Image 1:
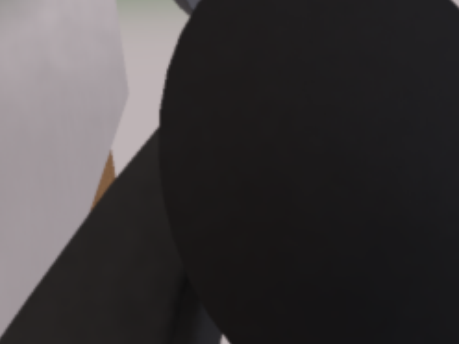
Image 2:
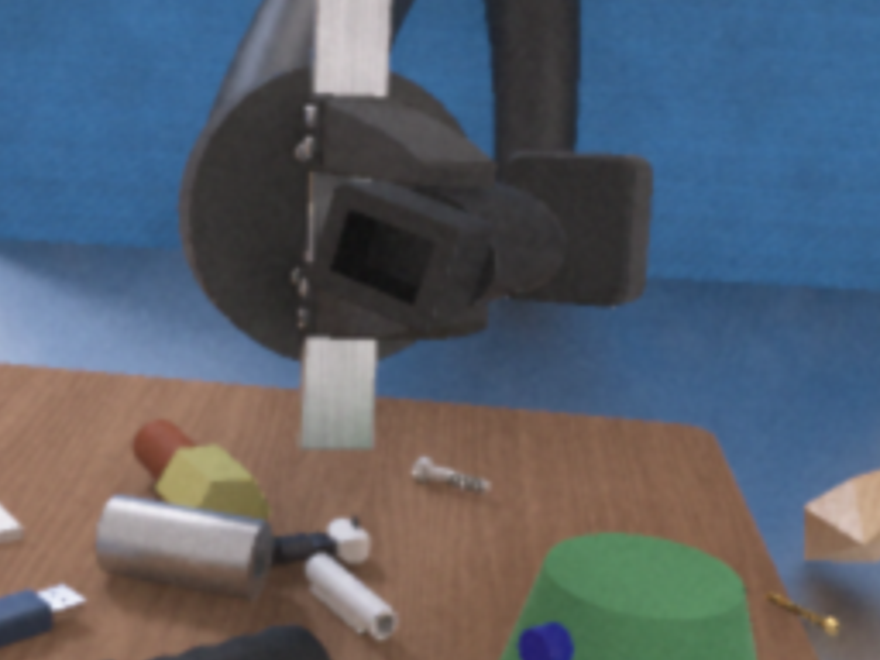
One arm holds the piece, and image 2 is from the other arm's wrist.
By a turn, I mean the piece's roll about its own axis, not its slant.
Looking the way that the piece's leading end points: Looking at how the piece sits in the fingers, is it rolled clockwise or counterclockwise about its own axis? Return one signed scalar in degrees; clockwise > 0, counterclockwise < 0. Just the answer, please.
-17.2
